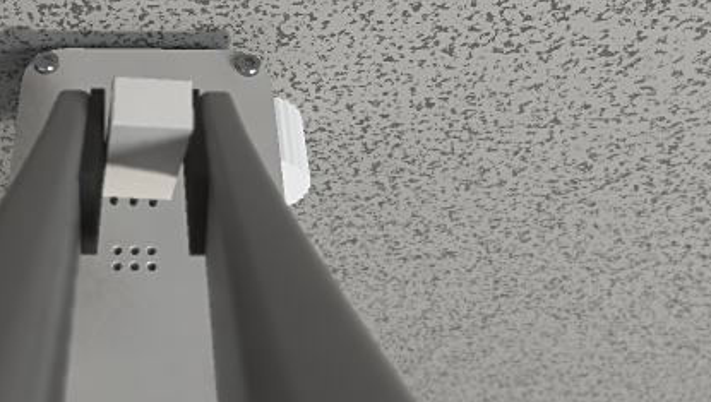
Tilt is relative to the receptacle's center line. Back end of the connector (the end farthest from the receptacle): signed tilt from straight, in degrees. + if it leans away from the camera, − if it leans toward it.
-8°
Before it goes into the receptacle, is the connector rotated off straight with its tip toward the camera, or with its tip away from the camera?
It's rotated with its tip away from the camera.
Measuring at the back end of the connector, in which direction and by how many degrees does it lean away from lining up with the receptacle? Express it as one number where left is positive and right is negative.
-5°
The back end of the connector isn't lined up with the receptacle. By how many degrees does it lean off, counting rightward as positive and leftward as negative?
+5°
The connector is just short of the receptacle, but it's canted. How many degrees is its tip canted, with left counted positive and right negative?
+5°
